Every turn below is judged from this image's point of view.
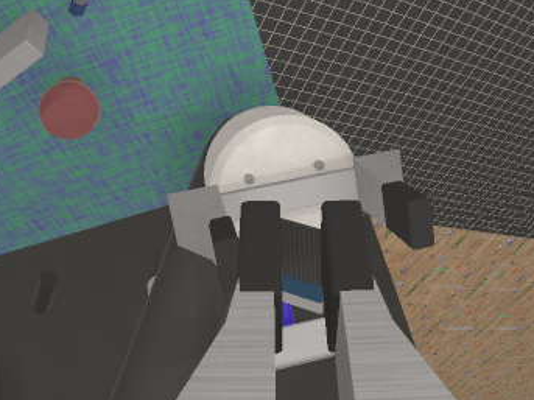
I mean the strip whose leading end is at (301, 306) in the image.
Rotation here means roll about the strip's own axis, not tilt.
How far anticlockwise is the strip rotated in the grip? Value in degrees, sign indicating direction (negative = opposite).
-28
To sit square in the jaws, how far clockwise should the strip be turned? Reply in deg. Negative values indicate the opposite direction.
-28
